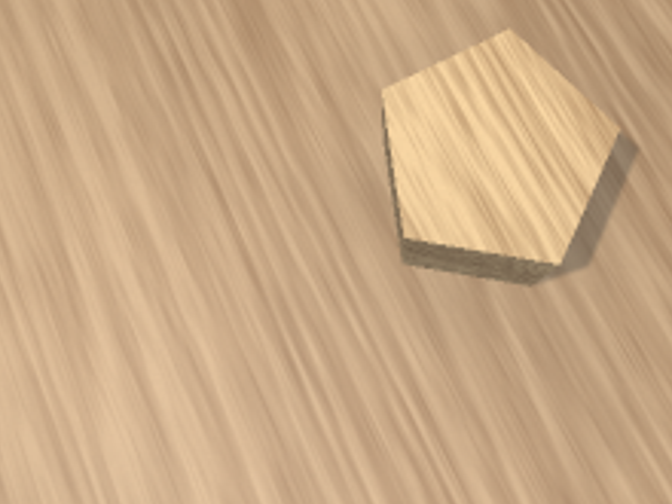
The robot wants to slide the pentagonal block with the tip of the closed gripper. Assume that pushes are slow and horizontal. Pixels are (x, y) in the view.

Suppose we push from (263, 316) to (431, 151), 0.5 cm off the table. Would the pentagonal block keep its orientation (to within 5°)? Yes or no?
No
